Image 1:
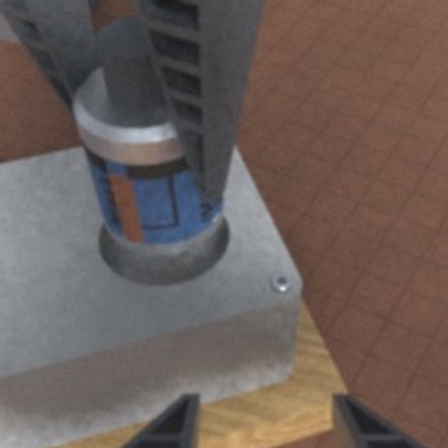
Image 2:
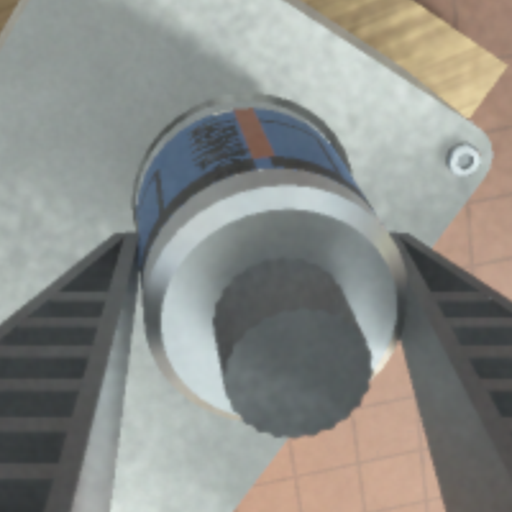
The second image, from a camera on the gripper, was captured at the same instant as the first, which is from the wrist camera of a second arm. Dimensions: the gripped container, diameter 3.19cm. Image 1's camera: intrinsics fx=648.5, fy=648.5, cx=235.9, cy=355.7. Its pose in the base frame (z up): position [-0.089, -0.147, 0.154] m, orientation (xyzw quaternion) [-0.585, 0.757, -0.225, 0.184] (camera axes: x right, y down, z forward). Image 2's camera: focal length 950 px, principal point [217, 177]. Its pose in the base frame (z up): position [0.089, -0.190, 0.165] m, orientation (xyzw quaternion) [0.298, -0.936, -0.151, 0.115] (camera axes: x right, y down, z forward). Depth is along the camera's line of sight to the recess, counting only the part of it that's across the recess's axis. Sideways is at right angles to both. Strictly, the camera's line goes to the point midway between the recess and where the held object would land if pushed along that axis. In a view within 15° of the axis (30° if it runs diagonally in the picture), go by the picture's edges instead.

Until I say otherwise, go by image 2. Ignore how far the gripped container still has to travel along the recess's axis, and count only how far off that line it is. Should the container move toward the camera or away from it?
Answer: away
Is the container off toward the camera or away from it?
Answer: toward
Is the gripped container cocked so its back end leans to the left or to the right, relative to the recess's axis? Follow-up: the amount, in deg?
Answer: 1 degree left
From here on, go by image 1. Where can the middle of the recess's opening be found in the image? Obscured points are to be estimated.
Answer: [164, 235]
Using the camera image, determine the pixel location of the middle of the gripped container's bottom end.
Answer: [165, 216]
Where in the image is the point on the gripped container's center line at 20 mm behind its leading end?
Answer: [154, 155]
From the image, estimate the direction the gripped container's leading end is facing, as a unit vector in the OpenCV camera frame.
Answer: [0.04, 0.57, 0.82]
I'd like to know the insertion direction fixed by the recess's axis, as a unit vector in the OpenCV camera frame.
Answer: [0.02, 0.56, 0.83]
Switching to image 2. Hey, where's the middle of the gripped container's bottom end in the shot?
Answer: [240, 197]
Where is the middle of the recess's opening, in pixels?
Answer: [244, 201]
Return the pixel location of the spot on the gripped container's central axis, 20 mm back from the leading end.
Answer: [259, 253]
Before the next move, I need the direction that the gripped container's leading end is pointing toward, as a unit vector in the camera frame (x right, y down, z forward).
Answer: [-0.10, -0.36, 0.93]
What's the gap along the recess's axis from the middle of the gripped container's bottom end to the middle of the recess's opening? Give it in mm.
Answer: 4.3 mm
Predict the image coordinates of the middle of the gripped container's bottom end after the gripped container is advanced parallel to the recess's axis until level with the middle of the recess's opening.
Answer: [236, 187]
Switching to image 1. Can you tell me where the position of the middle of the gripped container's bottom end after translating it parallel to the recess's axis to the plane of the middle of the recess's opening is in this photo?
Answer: [166, 228]
